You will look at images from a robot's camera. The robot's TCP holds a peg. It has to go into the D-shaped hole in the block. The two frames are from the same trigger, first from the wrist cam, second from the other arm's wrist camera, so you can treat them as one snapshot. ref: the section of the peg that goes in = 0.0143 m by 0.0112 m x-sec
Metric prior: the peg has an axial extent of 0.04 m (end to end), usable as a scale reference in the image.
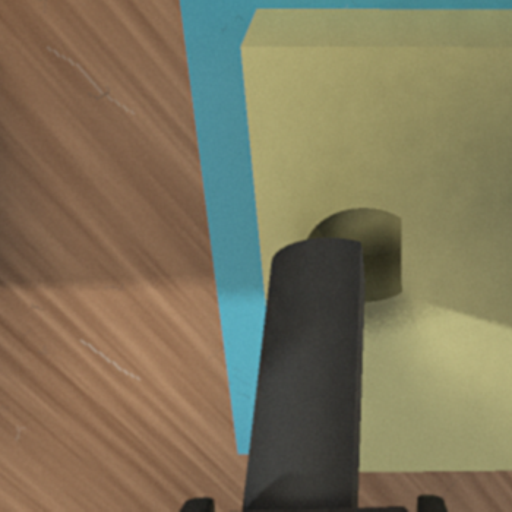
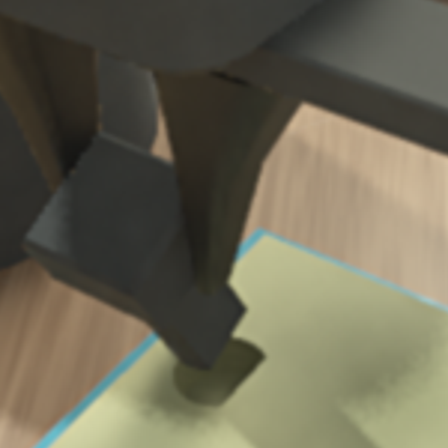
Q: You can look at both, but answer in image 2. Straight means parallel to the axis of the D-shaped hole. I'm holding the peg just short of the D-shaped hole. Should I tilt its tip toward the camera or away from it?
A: Toward the camera.

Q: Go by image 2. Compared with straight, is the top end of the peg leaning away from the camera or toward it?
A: Toward

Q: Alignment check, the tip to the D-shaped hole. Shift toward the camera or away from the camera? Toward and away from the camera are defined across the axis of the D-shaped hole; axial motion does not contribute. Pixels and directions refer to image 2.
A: Toward

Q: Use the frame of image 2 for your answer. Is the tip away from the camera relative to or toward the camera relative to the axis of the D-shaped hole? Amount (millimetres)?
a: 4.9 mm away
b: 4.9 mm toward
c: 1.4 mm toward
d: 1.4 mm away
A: a

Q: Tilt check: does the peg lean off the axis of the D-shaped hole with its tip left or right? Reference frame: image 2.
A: Right
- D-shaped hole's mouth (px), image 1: (364, 256)
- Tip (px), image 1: (330, 265)
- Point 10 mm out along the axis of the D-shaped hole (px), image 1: (359, 316)
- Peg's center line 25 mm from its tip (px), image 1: (314, 501)
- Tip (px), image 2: (209, 330)
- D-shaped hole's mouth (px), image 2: (220, 370)
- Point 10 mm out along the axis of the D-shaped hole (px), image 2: (213, 328)
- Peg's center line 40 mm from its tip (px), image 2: (114, 209)
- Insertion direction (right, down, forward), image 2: [0.01, 0.67, 0.74]
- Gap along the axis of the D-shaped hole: 4.9 mm
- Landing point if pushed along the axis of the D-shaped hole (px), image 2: (213, 350)
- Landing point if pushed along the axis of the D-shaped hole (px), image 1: (333, 237)
